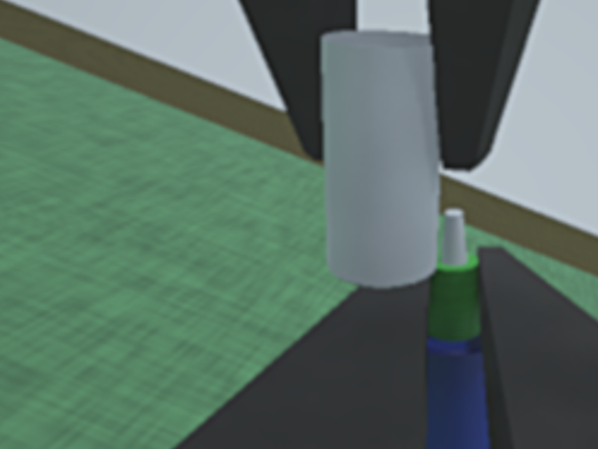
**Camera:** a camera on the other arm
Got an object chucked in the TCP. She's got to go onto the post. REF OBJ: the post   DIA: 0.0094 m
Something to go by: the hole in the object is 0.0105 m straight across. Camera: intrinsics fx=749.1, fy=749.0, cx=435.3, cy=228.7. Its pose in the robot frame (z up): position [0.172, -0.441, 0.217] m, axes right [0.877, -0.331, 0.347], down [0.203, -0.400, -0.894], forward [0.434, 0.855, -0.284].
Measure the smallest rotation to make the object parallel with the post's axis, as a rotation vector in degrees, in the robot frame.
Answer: [-2, -1, -1]
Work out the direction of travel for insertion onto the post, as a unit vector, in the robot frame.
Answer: [0.34, -0.08, -0.94]
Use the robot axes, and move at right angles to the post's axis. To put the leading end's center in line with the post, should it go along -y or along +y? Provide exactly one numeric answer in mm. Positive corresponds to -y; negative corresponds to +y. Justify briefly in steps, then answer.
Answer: Move right ≈ 10.5 mm, along [0.88, -0.31, 0.35]
Move to the far side ≈ 28.6 mm, along [0.32, 0.95, 0.03]
y: 10.5 × -0.31 + 28.6 × 0.95 = 23.9 mm
Final answer: -23.9
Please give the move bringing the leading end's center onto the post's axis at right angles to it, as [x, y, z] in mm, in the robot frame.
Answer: [18.5, 23.8, 4.6]
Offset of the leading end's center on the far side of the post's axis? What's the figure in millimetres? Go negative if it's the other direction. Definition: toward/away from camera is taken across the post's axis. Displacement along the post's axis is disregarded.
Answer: -28.6
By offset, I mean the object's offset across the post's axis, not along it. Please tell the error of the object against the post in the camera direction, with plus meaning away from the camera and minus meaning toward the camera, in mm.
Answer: -28.6 mm
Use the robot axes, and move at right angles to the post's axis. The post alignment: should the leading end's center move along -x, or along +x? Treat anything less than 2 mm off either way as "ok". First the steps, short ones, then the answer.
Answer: Move right ≈ 10.5 mm, along [0.88, -0.31, 0.35]
Move to the far side ≈ 28.6 mm, along [0.32, 0.95, 0.03]
x: 10.5 × 0.88 + 28.6 × 0.32 = 18.4 mm
Final answer: +x
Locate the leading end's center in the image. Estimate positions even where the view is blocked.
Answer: (382, 264)
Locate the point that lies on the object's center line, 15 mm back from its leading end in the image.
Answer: (382, 152)
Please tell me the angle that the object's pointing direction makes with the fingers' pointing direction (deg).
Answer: 5
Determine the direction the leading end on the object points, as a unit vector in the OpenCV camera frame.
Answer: [-0.03, 0.93, 0.37]
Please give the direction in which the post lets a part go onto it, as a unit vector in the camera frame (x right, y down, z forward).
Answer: [0.00, 0.94, 0.34]
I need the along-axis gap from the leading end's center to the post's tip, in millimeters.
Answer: 2.7
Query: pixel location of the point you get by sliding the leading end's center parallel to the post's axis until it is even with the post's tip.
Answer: (382, 283)
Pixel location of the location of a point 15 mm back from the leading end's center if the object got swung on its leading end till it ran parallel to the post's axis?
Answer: (378, 151)
